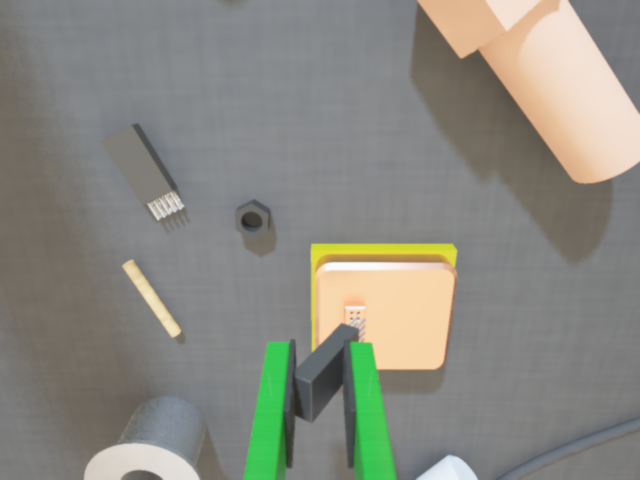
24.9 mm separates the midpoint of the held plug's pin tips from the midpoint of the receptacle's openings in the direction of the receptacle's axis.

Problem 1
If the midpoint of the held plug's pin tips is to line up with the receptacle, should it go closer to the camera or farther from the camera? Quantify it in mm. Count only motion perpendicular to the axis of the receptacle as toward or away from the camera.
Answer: 13.6 mm farther
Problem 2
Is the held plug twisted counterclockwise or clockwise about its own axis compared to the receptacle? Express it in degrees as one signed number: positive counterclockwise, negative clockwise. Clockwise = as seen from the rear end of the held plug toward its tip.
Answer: 0
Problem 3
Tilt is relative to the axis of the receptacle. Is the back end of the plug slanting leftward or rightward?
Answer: It slants leftward.
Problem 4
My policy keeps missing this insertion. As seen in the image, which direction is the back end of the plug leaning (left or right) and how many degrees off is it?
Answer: Left, 31 degrees
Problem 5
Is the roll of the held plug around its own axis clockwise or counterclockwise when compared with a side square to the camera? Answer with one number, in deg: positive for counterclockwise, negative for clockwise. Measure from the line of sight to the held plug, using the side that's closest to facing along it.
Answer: +31
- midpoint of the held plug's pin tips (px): (360,331)
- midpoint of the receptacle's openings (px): (354,324)
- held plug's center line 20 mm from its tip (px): (329,366)
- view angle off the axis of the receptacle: 34 degrees
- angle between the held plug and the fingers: 31 degrees
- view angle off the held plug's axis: 42 degrees
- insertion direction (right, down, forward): [0.00, -0.37, 0.93]
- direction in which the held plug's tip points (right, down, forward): [0.51, -0.33, 0.79]
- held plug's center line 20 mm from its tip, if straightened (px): (366,372)
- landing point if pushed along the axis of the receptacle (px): (354,293)
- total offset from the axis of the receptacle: 13.7 mm
